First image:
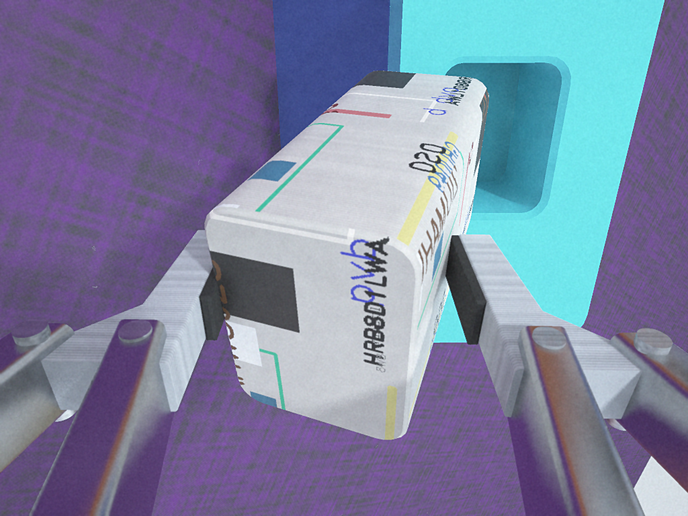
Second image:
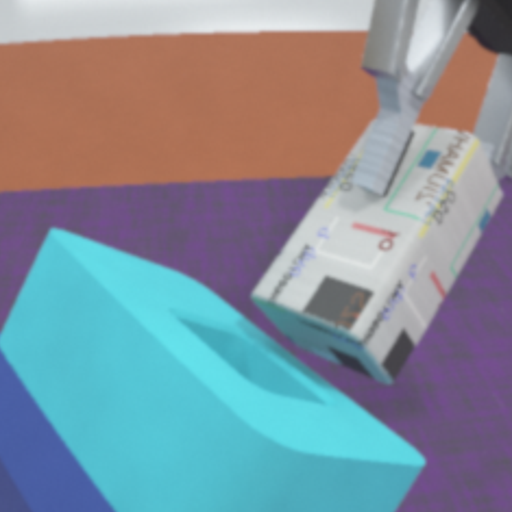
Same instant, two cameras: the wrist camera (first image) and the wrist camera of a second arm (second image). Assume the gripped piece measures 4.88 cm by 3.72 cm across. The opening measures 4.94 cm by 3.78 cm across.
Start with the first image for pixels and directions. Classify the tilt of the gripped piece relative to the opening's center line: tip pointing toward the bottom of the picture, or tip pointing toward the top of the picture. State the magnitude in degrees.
Up, 10.9°
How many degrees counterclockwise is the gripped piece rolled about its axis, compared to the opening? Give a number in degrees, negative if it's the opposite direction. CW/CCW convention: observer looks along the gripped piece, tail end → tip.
-0.9
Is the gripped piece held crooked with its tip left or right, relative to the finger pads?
Right
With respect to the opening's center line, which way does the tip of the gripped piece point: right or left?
Right
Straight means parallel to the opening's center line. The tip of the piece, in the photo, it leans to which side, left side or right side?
right
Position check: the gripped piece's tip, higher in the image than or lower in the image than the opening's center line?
Lower
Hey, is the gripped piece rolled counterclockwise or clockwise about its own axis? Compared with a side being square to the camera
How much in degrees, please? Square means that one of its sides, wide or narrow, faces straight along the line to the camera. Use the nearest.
Counterclockwise, 24.1°
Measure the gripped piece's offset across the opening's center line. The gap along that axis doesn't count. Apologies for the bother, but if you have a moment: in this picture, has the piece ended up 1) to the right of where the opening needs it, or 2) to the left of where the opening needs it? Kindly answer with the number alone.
2
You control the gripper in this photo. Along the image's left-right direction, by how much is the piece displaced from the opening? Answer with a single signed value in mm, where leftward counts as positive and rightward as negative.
+27 mm
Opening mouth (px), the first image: (496, 144)
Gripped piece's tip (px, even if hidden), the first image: (418, 154)
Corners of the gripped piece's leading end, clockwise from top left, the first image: (363, 71), (489, 81), (466, 229), (363, 211)
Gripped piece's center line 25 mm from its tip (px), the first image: (396, 191)
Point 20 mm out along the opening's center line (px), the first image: (515, 158)
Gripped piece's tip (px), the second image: (320, 340)
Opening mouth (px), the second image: (252, 356)
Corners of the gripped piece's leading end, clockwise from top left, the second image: (247, 293), (352, 334), (394, 387), (294, 345)
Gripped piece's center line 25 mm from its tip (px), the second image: (358, 281)
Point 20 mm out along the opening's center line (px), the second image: (282, 300)
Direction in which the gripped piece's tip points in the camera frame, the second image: [-0.55, 0.78, -0.31]
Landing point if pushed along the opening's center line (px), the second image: (304, 369)
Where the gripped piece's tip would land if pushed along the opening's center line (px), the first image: (413, 147)
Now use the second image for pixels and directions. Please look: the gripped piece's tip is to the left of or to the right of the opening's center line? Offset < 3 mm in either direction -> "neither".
Right
